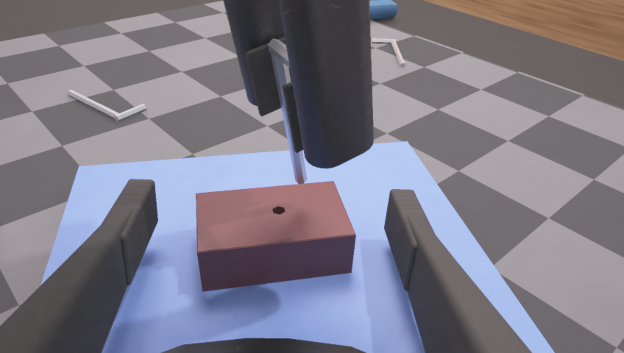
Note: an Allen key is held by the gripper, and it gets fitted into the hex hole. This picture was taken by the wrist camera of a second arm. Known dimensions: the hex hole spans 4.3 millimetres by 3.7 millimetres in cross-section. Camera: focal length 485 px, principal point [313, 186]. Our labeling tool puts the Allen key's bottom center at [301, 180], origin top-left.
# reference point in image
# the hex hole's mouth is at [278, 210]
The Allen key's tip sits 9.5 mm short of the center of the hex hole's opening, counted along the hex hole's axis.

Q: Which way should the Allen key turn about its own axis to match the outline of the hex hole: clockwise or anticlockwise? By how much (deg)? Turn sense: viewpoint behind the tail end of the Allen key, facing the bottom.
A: Hard to tell from this view: probably between 33.0° clockwise and 1.0° clockwise. I'd look again from closer, or from another side.

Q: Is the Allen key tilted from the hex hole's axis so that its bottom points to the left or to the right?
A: right

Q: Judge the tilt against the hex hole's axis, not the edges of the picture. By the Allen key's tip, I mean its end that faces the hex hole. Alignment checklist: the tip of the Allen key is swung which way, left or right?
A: right

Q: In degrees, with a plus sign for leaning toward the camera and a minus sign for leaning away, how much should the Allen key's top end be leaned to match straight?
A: -8.5°

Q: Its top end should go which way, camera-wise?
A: Away from the camera.

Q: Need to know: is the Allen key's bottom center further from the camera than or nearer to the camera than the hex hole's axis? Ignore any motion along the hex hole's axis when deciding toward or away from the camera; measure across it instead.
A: further

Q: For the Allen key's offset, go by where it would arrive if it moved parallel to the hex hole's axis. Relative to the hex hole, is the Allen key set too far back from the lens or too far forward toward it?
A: Too far back from the lens, 2.8 mm.

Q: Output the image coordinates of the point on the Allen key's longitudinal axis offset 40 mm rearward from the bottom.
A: [280, 65]

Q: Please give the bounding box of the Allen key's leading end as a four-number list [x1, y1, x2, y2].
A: [295, 176, 307, 184]

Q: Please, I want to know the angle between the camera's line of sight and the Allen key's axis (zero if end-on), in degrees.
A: 46.4°

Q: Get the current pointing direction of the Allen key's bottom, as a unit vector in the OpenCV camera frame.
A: [0.11, 0.71, 0.70]

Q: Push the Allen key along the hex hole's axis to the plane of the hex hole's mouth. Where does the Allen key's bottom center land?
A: [300, 205]
